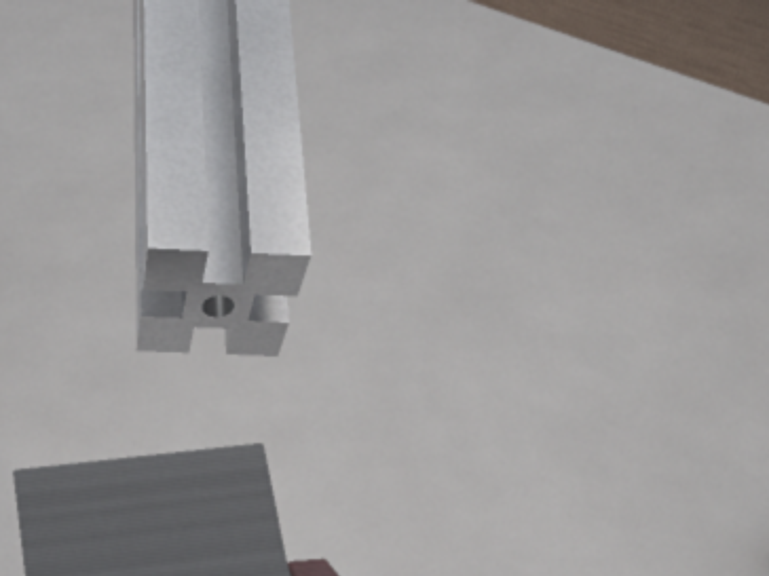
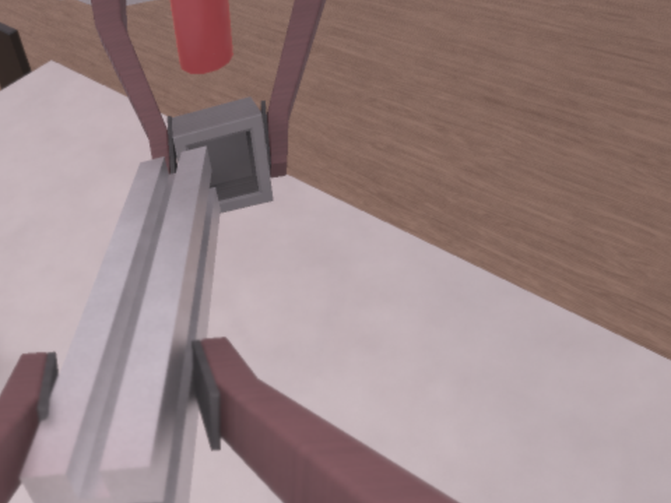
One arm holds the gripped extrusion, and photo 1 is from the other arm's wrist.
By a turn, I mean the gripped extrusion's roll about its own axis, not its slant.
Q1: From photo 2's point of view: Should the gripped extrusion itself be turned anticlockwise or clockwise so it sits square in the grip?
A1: Clockwise
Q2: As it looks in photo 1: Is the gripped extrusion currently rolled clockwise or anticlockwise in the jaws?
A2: Clockwise
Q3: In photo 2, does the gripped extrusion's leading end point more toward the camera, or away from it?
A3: Away
